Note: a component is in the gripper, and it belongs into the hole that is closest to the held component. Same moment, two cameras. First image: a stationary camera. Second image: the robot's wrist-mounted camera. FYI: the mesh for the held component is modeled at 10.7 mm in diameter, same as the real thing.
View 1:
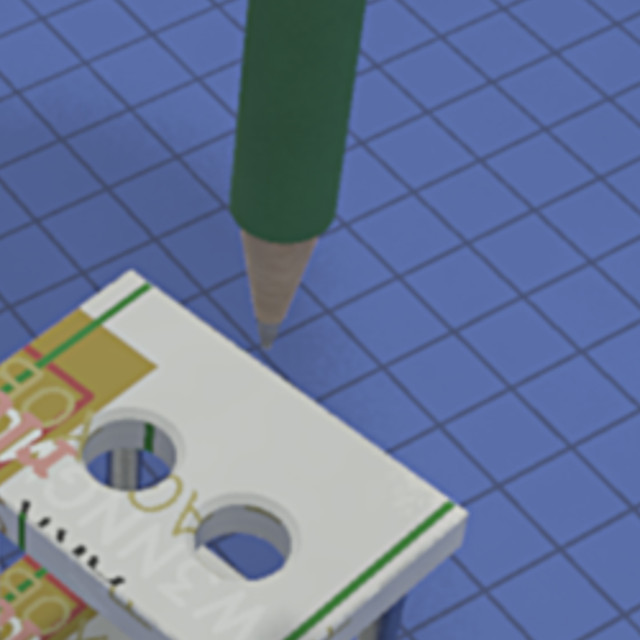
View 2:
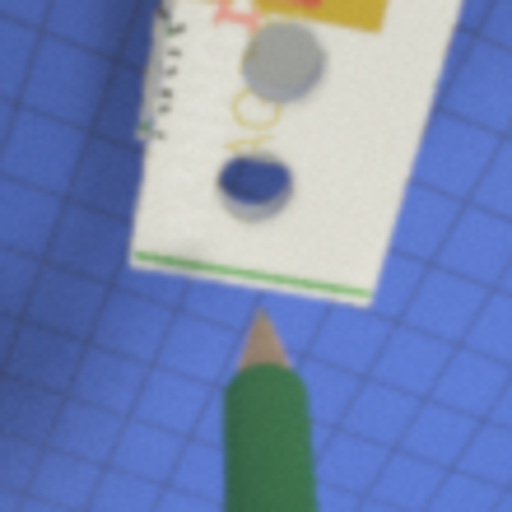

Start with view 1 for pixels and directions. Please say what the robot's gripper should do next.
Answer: It's lined up and straight, so guide it straight in.
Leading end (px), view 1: [266, 345]
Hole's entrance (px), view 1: [243, 537]
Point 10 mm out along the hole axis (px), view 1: [249, 483]
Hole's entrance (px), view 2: [254, 190]
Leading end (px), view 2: [261, 309]
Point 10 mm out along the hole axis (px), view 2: [256, 223]
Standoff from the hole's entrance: 33.3 mm
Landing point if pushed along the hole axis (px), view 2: [254, 190]
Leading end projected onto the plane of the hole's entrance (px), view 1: [243, 537]
